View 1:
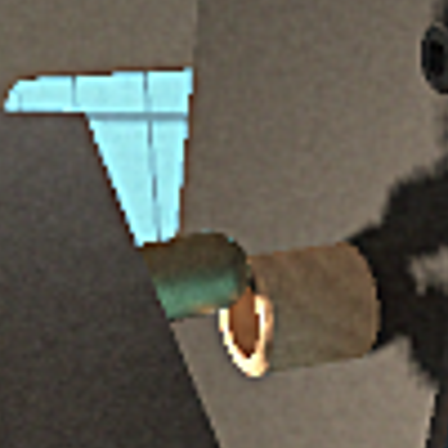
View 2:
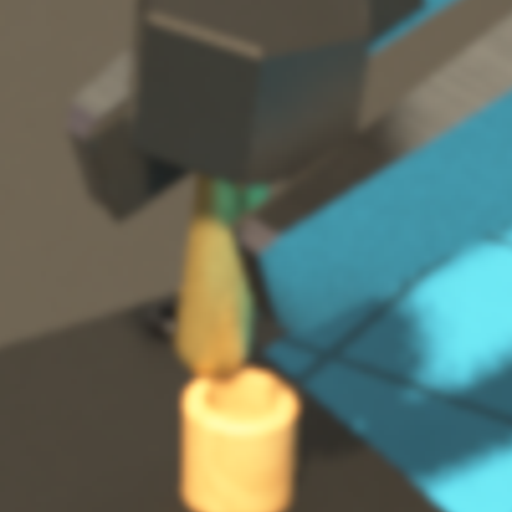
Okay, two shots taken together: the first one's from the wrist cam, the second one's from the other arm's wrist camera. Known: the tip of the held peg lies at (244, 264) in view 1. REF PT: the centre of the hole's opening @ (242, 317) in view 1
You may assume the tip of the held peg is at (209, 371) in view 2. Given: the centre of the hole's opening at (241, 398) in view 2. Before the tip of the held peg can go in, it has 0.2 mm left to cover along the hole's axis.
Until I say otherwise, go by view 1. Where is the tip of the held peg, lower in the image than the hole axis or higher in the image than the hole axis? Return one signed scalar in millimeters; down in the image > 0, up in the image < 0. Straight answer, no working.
-3.8
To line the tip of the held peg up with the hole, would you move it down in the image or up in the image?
down
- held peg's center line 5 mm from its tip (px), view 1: (181, 277)
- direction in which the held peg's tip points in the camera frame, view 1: [0.90, -0.07, 0.44]
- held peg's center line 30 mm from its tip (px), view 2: (249, 43)
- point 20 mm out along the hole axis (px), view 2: (249, 182)
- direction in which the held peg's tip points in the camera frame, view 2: [-0.09, 0.87, 0.49]
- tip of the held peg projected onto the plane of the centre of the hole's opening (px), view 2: (209, 373)
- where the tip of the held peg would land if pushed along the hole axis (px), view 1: (247, 264)
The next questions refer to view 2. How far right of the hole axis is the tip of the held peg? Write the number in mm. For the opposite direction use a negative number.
-2.6
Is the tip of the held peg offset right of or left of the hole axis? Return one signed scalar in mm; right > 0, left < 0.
-2.6
